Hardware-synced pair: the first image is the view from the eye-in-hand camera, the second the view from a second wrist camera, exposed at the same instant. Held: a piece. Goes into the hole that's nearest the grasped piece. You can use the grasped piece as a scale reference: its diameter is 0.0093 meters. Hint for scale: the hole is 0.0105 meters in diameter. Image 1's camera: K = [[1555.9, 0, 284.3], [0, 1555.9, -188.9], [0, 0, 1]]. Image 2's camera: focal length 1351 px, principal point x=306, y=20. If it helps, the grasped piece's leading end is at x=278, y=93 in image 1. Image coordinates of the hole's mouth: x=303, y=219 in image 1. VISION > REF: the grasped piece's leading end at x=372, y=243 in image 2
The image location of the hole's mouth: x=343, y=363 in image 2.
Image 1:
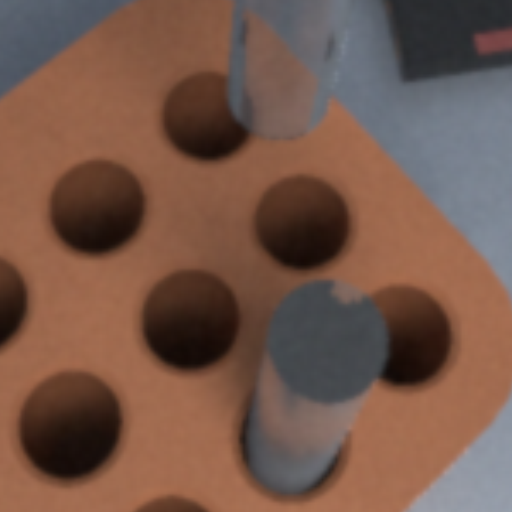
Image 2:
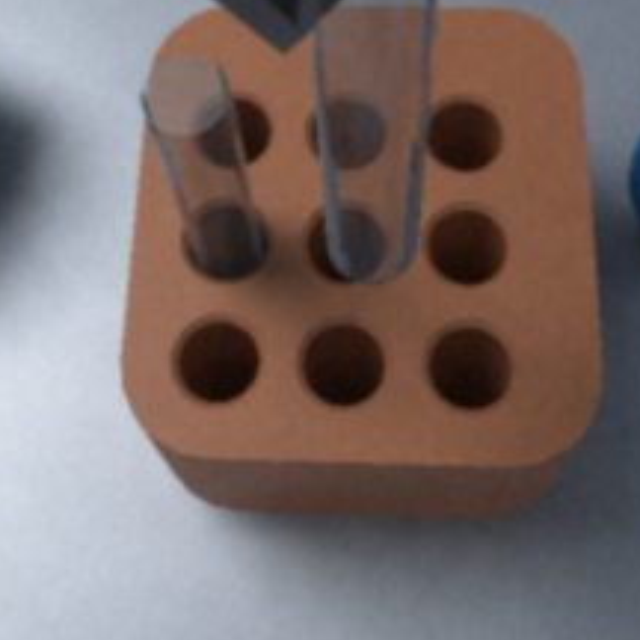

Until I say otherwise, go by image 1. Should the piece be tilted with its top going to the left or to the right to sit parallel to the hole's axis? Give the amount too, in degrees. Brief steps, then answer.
Tip at x=278, y=93
10 mm back along its center line: x=285, y=51
If it were straight, that would be at x=285, y=51
The difference has a component of 0.0 px to the left
At about 11.94 px/mm, that's 0.0 / 11.94 = 0.0 mm
Its top leans asin(0.0 / 10) = 0° that way
Answer: 0°
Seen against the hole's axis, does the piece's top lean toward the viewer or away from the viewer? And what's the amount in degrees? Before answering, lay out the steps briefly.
If it were straight, the piece would be seen about 21° from end-on
It's seen about 21° from end-on
Its top leans 21 - 21 = 0°
Answer: 0°
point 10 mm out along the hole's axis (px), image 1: x=309, y=191
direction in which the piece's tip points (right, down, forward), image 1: [-0.06, 0.51, 0.86]
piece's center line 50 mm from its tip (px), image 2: x=372, y=9
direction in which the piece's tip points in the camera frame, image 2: [0.04, 0.48, 0.88]
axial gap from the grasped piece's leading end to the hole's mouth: 36.4 mm
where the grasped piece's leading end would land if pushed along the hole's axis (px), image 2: x=372, y=339
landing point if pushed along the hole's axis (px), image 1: x=260, y=213
